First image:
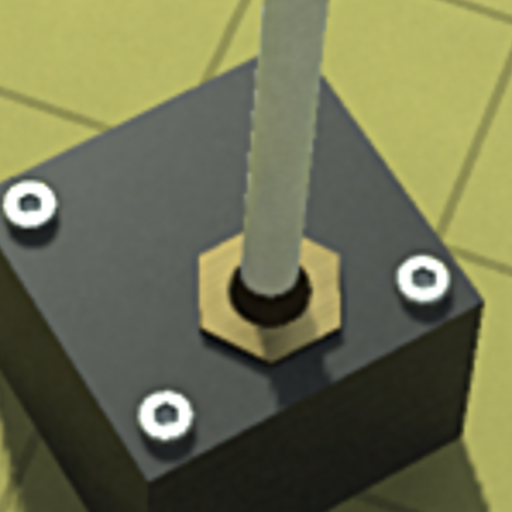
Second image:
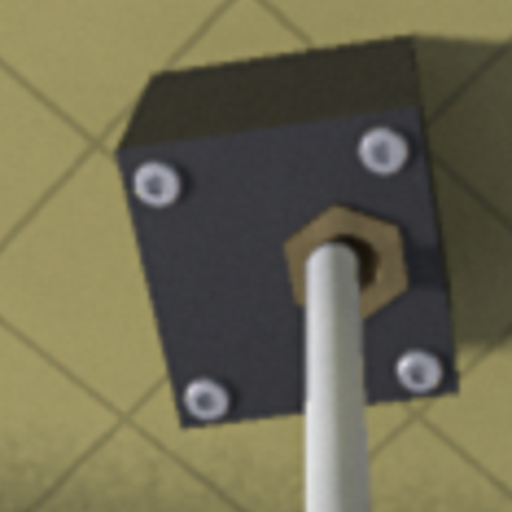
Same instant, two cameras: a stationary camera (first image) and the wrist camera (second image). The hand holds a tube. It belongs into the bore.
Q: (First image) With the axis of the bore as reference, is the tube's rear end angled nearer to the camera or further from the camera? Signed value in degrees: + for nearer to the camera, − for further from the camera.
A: 2.3

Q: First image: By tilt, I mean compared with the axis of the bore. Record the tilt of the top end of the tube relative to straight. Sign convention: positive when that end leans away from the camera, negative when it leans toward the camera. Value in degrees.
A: -2.3°

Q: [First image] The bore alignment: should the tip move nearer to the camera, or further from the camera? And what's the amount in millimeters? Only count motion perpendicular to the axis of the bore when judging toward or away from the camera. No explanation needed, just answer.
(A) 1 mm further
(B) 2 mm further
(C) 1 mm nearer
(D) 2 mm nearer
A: D

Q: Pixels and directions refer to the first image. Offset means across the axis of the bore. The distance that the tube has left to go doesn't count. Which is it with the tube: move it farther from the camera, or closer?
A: Move it closer to the camera, 2 mm.

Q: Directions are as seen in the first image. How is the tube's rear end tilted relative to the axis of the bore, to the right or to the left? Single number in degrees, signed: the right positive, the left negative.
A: 1.1

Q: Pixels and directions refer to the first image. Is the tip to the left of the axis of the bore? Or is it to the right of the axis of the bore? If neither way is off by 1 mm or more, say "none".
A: none

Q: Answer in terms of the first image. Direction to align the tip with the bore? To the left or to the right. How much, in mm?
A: 0 mm
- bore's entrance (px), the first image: [269, 290]
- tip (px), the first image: [269, 268]
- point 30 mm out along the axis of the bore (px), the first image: [277, 159]
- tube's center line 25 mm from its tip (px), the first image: [279, 167]
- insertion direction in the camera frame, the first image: [-0.05, 0.58, 0.81]
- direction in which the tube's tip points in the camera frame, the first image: [-0.07, 0.55, 0.83]
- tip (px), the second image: [332, 266]
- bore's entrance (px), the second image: [346, 265]
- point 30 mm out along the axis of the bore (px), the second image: [340, 368]
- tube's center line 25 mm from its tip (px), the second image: [334, 350]
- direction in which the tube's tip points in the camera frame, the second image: [-0.02, -0.38, 0.92]
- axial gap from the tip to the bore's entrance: 2 mm
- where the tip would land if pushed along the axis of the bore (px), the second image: [333, 261]
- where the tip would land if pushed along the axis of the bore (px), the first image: [269, 275]

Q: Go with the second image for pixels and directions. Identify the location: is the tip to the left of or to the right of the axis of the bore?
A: left

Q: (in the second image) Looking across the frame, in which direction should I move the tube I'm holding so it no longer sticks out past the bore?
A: To the right.
